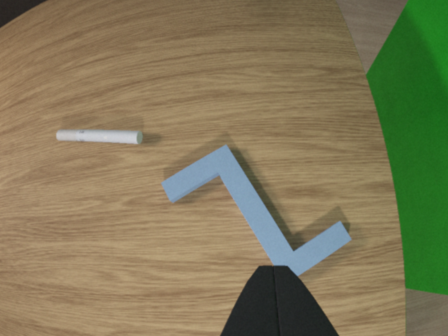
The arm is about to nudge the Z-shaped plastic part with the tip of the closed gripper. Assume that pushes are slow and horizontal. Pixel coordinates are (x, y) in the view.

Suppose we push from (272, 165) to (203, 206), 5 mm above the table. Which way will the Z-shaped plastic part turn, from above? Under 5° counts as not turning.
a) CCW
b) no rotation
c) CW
a
